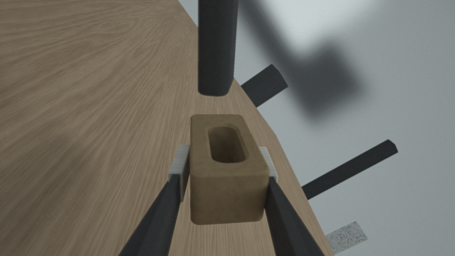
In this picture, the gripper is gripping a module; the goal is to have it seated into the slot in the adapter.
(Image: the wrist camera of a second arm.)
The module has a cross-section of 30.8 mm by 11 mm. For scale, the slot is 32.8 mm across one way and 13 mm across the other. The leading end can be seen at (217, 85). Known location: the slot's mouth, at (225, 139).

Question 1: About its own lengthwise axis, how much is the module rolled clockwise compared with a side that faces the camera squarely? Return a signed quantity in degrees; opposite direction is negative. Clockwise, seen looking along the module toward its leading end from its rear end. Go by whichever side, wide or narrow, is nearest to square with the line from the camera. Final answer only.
+8
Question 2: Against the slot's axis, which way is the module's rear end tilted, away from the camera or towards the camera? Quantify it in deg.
0°
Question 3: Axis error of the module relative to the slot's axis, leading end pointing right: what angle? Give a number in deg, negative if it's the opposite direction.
0
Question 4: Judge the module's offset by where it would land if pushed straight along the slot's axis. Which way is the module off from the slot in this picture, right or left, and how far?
Left, 4.1 mm
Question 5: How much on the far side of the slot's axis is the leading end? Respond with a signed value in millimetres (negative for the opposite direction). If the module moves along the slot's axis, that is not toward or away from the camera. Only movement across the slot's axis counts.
+5.6
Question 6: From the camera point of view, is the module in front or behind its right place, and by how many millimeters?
Behind, 5.6 mm
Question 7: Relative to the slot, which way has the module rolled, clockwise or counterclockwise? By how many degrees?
14° clockwise
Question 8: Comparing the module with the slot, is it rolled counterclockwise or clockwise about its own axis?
Clockwise
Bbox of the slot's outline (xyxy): [207, 124, 245, 161]
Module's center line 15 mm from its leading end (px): (218, 46)
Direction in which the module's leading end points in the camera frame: [-0.05, 0.91, 0.41]
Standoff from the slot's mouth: 21.3 mm
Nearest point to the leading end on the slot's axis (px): (227, 90)
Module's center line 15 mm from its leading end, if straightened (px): (218, 46)
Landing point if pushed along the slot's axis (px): (215, 133)
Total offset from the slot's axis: 7.0 mm
